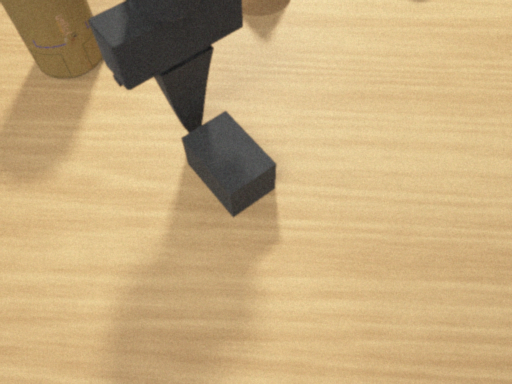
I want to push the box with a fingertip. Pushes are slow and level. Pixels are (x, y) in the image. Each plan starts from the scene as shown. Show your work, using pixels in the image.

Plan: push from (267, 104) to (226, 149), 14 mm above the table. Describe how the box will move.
Center of mass: (229, 163)
Looking along the push, its line passes 15 mm right of the center of mass.
Pushing on the right turns it counterclockwise.
Answer: It slides, and turns counterclockwise by about 25° (seen from above).

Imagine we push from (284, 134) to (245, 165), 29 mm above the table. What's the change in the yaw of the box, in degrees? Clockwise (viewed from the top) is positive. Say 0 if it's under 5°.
Center of mass: (229, 163)
Looking along the push, its line passes 15 mm left of the center of mass.
Pushing on the left turns it clockwise.
Answer: 24

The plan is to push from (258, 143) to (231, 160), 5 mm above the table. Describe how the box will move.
Center of mass: (229, 163)
Looking along the push, its line passes 11 mm right of the center of mass.
Pushing on the right turns it counterclockwise.
Answer: It slides, and turns counterclockwise by about 20° (seen from above).

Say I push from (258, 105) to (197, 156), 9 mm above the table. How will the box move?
Center of mass: (229, 163)
Looking along the push, its line passes 34 mm right of the center of mass.
Pushing on the right turns it counterclockwise.
Answer: It slides, and turns counterclockwise by about 50° (seen from above).

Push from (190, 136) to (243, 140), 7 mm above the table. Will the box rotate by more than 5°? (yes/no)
Center of mass: (229, 163)
Looking along the push, its line passes 36 mm left of the center of mass.
Pushing on the left turns it clockwise.
Answer: yes
